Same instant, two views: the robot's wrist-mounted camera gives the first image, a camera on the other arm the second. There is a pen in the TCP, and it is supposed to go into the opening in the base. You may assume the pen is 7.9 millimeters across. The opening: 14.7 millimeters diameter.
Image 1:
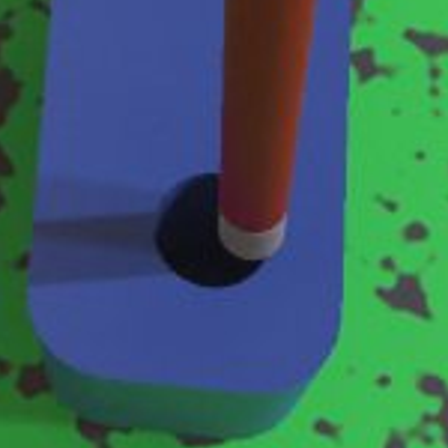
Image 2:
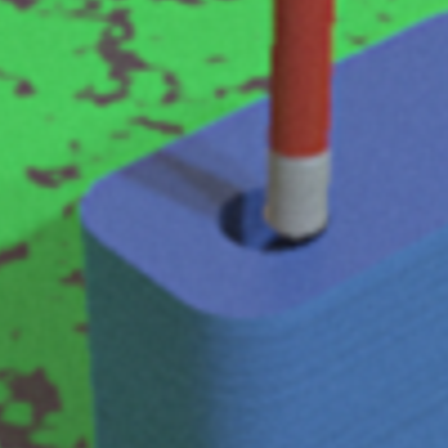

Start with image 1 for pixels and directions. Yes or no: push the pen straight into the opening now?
No. Tilt the pen's top 5 degrees down in the image, pivoting on its bottom. Shift the pen 0.5 cm left. Then slide it straight in.
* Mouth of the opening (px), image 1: [212, 230]
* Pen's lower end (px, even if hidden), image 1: [251, 231]
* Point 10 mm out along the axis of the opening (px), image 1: [216, 211]
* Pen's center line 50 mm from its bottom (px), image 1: [263, 80]
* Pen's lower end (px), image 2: [295, 224]
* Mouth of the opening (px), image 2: [272, 218]
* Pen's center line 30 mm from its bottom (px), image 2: [302, 17]
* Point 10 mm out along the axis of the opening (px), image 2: [272, 156]
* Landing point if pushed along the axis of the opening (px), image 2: [295, 235]
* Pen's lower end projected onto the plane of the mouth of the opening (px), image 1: [250, 234]
